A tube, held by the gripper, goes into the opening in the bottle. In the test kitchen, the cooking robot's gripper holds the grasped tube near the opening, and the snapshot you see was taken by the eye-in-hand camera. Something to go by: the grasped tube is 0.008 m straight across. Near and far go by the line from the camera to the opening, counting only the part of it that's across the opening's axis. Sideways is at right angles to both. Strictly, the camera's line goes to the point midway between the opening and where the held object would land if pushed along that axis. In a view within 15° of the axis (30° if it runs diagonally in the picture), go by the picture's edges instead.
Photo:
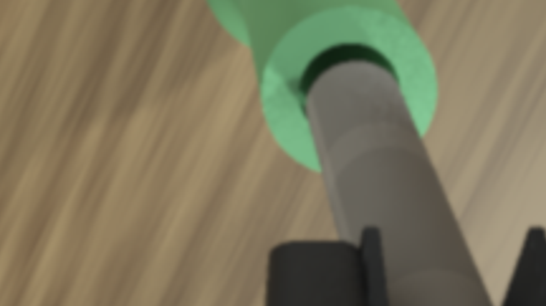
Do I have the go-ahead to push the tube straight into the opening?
No. Tilt the tube's tail end 6° toward the viewer, pivoting on its tip. Then push it straight in.
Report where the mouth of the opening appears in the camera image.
(349, 92)
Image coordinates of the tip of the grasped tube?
(354, 106)
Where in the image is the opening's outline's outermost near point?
(330, 46)
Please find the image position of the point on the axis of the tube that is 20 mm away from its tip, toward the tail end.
(404, 250)
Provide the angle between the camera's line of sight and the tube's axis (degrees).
29°
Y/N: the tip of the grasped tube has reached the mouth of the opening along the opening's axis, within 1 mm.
No
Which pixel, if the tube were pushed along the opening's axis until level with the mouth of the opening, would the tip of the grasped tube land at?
(348, 92)
